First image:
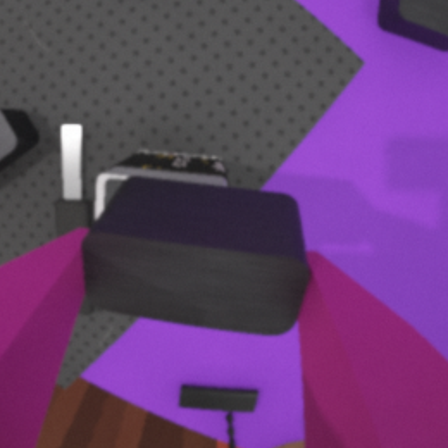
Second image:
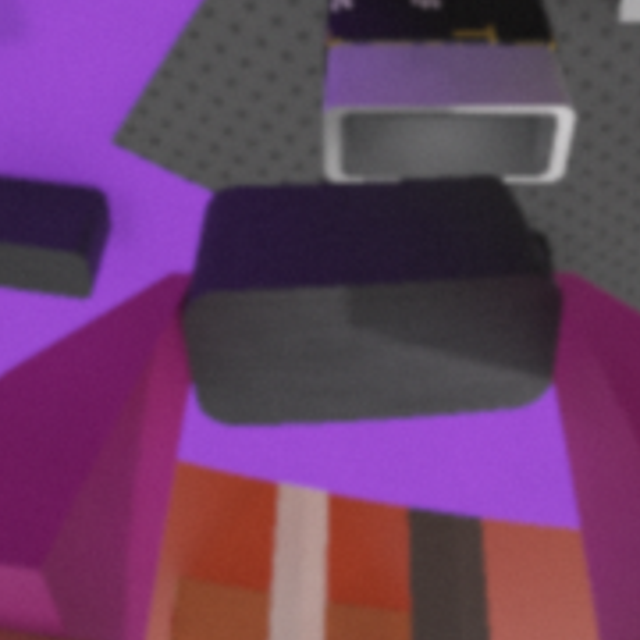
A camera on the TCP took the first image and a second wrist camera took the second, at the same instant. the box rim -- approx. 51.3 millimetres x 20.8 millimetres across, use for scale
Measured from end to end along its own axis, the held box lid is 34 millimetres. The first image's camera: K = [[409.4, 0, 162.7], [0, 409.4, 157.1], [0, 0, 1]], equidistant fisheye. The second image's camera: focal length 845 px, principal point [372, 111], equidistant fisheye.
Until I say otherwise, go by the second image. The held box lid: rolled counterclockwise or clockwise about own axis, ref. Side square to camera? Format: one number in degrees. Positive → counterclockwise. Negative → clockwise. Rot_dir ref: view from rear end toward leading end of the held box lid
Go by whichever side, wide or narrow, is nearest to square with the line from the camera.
-5
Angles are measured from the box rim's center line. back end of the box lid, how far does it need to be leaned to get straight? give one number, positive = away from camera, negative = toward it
+16°
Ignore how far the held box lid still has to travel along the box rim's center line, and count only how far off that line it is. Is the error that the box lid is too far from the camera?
Yes
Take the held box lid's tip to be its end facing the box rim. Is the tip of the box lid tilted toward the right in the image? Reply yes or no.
no
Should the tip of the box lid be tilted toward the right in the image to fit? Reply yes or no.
yes
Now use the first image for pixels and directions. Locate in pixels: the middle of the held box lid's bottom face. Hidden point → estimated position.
[206, 221]
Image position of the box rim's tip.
[160, 206]
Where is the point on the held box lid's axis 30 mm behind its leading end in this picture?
[192, 280]
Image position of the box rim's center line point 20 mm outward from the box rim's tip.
[153, 219]
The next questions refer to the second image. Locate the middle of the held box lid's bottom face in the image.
[361, 244]
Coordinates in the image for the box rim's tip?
[448, 145]
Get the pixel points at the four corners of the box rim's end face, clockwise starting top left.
[322, 106], [576, 106], [561, 181], [326, 182]
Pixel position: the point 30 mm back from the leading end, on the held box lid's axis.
[374, 342]
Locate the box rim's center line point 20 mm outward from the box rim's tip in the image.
[455, 215]
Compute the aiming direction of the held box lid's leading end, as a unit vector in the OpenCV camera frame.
[-0.08, -0.38, 0.92]
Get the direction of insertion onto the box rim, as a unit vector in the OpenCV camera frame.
[0.00, -0.63, 0.78]
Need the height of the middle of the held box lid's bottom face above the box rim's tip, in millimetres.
25.1 mm
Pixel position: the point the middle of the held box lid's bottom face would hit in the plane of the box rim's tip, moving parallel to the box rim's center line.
[362, 154]
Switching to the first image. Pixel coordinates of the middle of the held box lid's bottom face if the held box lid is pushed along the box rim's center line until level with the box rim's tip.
[206, 204]
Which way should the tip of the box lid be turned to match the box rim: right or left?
Left
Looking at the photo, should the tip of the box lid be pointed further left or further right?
It should be pointed further left.
